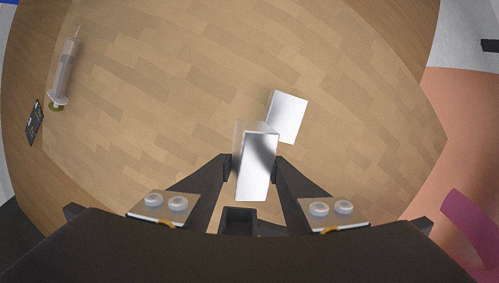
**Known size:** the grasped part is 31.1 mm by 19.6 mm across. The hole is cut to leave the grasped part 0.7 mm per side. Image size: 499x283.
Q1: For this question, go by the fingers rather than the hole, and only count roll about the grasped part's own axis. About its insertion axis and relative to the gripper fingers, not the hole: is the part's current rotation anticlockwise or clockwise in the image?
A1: anticlockwise
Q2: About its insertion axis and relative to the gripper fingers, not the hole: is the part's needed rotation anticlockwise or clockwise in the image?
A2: clockwise
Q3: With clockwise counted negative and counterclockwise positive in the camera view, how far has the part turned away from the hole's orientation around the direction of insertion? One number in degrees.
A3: +13.0°
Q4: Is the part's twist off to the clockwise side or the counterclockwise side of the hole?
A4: counterclockwise
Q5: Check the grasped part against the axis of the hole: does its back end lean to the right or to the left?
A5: Right
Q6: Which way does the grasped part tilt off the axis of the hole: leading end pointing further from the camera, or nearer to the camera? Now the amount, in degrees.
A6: 3.8 deg further
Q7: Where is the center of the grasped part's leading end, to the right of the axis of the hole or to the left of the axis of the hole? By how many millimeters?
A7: 3.1 mm right
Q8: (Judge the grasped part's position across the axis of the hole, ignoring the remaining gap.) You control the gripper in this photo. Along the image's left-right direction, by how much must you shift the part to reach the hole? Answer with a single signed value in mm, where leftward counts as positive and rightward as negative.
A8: +3.1 mm
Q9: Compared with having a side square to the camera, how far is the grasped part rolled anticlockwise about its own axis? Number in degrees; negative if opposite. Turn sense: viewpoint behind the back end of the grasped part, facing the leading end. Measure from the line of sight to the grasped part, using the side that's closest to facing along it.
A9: 15.7
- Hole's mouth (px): (238, 221)
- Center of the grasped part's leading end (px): (245, 187)
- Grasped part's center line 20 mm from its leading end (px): (250, 159)
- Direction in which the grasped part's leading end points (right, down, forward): [-0.14, 0.95, 0.28]
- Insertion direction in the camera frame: [-0.08, 0.97, 0.22]
